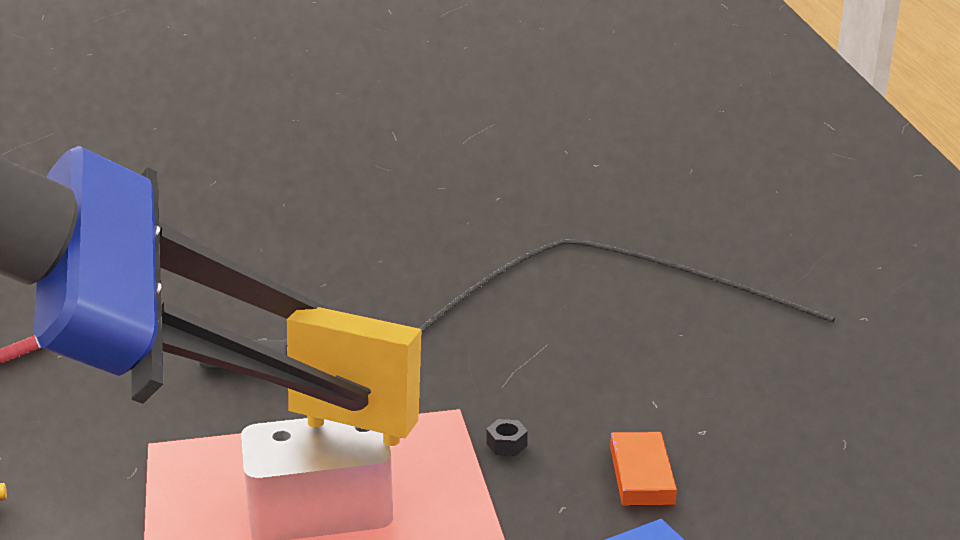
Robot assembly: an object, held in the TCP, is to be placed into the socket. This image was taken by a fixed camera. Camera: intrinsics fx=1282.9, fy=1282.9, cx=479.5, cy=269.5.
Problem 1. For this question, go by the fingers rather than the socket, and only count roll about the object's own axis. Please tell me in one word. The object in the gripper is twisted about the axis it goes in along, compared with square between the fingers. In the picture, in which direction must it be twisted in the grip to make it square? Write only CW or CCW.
CCW

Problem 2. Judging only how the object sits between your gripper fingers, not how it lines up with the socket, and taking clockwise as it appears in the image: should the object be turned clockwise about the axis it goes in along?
No

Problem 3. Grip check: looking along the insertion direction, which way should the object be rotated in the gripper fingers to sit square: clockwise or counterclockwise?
Counterclockwise

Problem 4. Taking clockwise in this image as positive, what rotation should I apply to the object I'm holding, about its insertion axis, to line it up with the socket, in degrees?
-31°

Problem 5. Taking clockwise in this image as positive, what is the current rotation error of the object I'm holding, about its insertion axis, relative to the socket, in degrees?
+31°

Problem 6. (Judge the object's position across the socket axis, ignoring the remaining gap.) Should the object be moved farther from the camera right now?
Yes

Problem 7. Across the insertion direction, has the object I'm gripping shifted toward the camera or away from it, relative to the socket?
It has shifted toward the camera.

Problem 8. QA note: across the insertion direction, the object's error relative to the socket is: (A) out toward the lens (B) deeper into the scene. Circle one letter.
A

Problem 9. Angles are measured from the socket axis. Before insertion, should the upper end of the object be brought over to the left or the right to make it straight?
left

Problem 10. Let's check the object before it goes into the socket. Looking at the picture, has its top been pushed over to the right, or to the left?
Right

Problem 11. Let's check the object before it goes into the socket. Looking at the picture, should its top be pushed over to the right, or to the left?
Left

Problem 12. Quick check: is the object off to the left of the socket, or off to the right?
It's off to the right.

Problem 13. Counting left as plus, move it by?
14.7 mm
